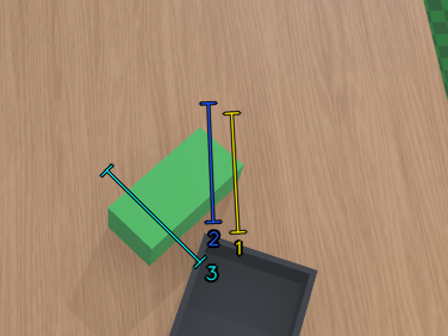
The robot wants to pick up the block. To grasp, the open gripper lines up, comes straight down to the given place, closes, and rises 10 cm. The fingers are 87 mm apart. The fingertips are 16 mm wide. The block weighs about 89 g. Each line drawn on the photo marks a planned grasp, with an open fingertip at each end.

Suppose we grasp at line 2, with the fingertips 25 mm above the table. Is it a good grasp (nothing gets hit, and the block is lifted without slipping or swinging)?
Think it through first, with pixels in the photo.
Open fingertips: [213, 222] and [208, 103]
Way in: clear.
The fingers overlap it by 5 mm from their tips.
They meet a corner or a slope.
That's too steep for friction to hold.
Answer: No
